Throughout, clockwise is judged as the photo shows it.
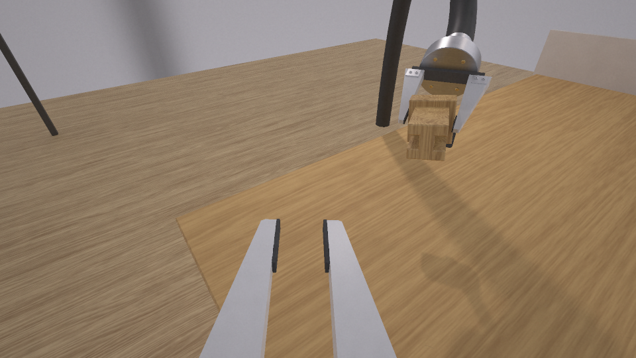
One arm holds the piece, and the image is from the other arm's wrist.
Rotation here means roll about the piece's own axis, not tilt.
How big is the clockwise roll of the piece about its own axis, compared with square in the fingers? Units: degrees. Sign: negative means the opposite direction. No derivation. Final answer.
-7
